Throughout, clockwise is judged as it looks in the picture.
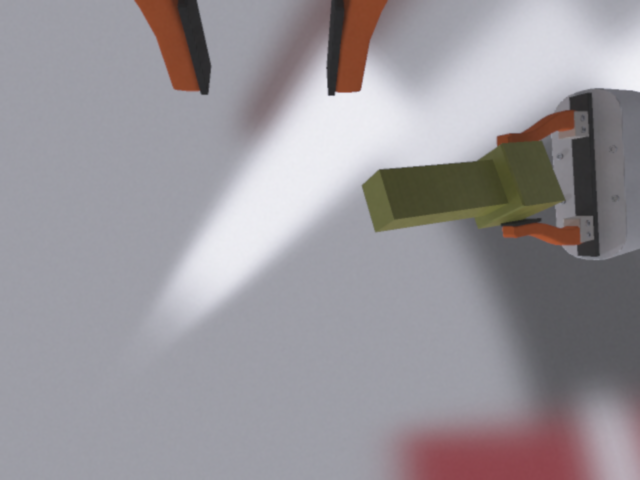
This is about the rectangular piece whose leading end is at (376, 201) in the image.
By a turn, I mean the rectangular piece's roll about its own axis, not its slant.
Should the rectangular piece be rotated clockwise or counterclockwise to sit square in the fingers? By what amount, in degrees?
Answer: 20 deg clockwise
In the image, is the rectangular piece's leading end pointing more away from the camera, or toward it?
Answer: toward
